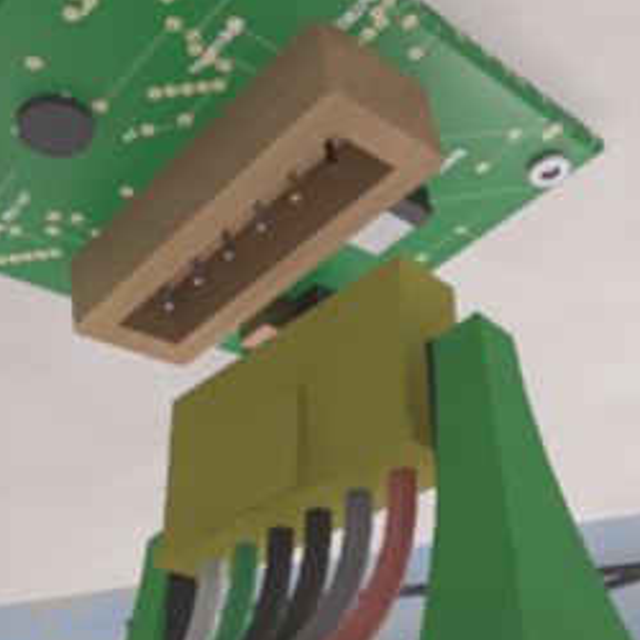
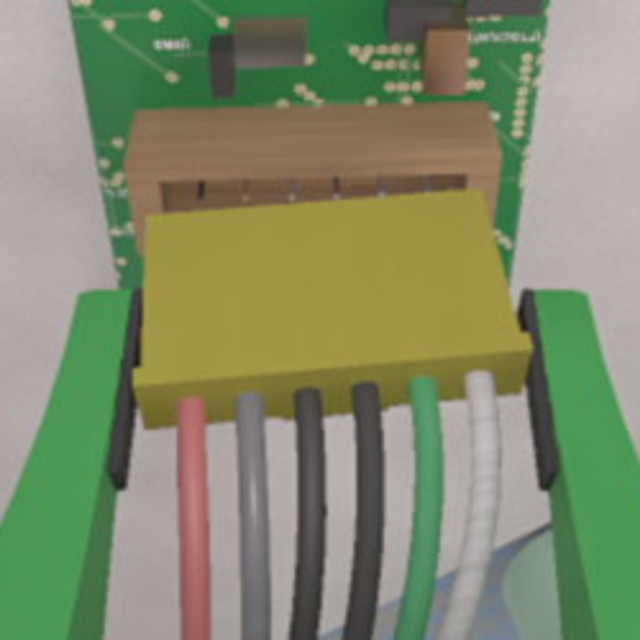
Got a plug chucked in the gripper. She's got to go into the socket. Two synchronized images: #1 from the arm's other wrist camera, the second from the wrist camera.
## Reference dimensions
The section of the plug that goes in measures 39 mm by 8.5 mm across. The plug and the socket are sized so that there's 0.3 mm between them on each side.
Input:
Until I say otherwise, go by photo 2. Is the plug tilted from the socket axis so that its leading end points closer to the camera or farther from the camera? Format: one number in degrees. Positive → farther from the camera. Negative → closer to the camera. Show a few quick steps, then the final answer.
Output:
If it were straight, the plug would be seen about 43° from end-on
It's seen about 51° from end-on
Its rear end leans 51 - 43 = 8° farther from the camera, so its leading end points closer to the camera
=> -8
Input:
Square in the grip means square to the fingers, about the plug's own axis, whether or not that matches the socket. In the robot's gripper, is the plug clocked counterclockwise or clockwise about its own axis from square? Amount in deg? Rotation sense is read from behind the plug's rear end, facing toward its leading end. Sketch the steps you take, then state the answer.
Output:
Across its leading end, its midline runs from (150, 236) to (476, 210)
Square in the fingers, that would run from (150, 237) to (476, 209)
So it's rolled about 0°
=> 0°
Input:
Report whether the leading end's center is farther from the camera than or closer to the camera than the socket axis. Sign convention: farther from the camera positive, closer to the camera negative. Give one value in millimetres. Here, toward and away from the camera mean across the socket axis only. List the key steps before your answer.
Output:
Photo 2: leading end at (315, 223), socket at (314, 204)
Photo 1: leading end at (301, 346), socket at (246, 252)
Let g be the gap along the axis, d the offset away from photo 2's camera, and s the offset to the right in photo 2
s ≈ 0.1 mm
In photo 2 it looks 2.2 mm out along the axis: 0.67 g + 0.74 d = 2.2
In photo 1 it looks 11.2 mm out along the axis: 0.8 g - 0.42 d + 0.44 s = 11.2
Solving: g = 10.5 mm, d = -6.5 mm
=> -6.5
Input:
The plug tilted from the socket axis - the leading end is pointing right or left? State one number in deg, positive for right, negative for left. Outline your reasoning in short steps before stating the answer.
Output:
Leading end at (315, 223)
20 mm back along its center line: (333, 371)
If it were straight, that would be at (320, 356)
The difference has a component of 13.1 px right
At about 9.59 px/mm, that's 13.1 / 9.59 = 1.4 mm
Its rear end leans asin(1.4 / 20) = 4° that way, so its leading end points left
=> -4
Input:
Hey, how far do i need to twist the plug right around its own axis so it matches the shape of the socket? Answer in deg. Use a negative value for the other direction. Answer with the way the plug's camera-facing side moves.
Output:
0
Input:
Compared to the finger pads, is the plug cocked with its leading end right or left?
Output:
Left
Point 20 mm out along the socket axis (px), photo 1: (268, 404)
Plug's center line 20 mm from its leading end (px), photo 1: (300, 503)
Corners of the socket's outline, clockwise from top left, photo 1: (116, 325), (334, 132), (396, 168), (177, 345)
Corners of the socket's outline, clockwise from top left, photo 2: (158, 181), (467, 173), (462, 225), (165, 233)
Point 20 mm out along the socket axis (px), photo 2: (318, 320)
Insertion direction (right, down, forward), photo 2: [-0.04, -0.59, 0.80]
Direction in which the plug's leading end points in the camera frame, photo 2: [-0.11, -0.70, 0.71]
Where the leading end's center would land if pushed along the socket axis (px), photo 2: (313, 165)
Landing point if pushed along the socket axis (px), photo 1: (289, 271)
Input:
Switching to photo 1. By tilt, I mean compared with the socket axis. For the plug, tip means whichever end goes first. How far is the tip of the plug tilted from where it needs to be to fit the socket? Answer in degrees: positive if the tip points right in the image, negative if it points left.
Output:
+8°
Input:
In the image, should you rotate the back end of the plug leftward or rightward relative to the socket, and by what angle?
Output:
Rightward, 8°
